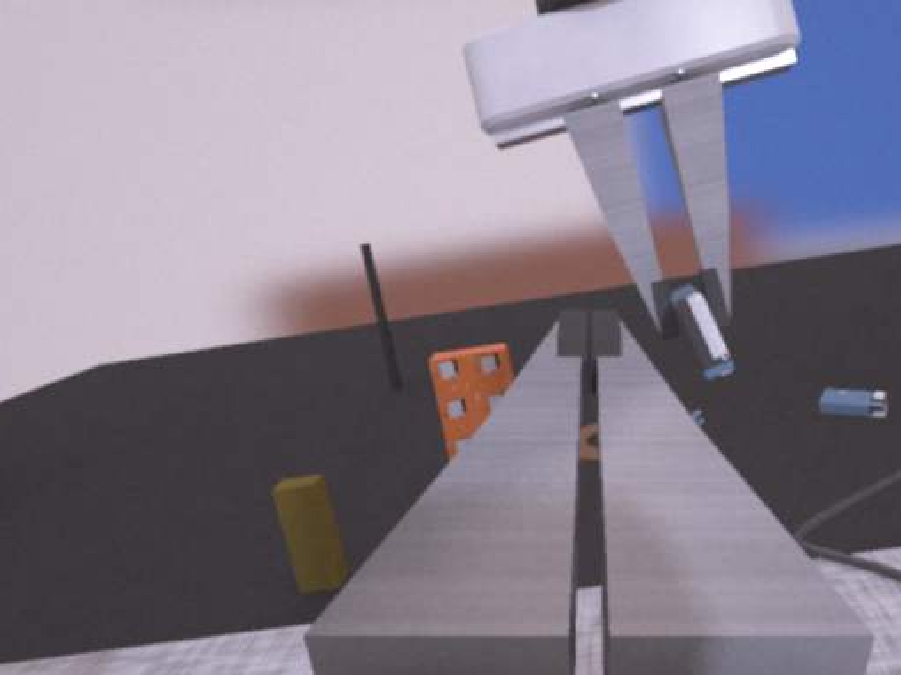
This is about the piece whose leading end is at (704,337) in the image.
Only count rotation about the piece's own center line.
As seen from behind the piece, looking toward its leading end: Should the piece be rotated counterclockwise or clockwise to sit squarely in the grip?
counterclockwise
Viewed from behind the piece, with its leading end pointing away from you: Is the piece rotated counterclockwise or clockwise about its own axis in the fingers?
clockwise
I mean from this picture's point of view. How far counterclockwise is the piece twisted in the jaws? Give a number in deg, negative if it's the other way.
10
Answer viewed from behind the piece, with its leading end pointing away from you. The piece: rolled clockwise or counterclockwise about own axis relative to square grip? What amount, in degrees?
clockwise, 10°
